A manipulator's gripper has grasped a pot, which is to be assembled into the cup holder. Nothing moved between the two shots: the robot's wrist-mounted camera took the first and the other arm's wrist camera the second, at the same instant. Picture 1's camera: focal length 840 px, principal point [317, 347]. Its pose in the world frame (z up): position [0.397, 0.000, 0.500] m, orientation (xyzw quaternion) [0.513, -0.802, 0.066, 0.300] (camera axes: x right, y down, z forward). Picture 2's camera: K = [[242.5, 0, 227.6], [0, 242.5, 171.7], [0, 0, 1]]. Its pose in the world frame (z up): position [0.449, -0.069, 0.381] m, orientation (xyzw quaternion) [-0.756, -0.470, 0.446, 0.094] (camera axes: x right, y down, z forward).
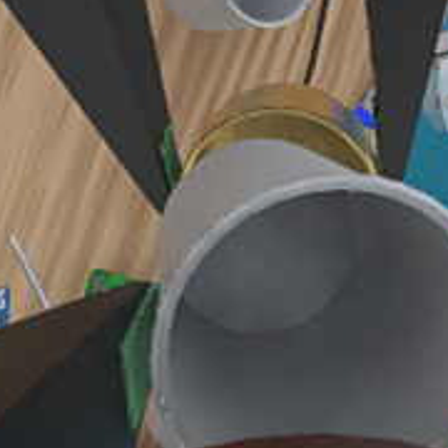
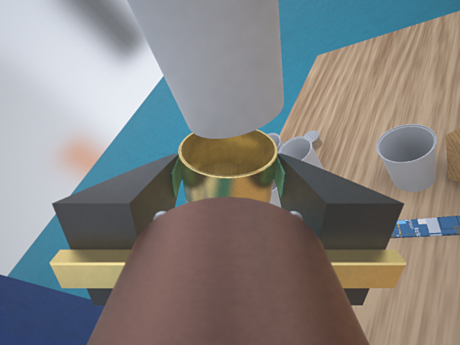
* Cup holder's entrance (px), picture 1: [279, 212]
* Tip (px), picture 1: [261, 241]
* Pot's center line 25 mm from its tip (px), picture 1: [281, 272]
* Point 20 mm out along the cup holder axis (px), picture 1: [274, 239]
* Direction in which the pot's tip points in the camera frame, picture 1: [-0.22, -0.37, 0.90]
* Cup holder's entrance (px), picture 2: [228, 146]
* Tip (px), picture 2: [234, 109]
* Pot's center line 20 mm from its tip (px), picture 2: [223, 68]
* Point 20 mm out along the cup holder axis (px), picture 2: [228, 111]
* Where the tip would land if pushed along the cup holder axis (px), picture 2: [233, 146]
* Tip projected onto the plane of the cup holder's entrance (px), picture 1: [267, 212]
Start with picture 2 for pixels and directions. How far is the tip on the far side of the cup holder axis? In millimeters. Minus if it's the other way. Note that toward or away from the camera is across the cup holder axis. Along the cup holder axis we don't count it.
-0.4
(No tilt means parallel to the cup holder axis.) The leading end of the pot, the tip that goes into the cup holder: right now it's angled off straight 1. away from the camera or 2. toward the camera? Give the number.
1
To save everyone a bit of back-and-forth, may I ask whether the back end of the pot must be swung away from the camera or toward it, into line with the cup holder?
Away
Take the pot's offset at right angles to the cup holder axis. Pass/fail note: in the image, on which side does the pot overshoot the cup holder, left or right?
Right
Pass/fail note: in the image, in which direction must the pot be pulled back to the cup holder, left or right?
Left
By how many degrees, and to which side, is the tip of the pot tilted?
15° to the right
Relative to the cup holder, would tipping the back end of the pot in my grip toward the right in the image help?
Yes
